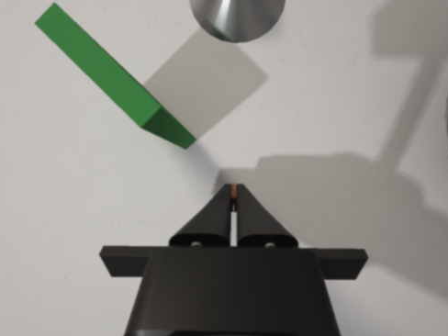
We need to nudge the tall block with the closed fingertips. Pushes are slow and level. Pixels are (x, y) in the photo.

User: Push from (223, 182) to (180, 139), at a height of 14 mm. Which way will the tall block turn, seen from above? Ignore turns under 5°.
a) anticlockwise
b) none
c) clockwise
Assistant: b
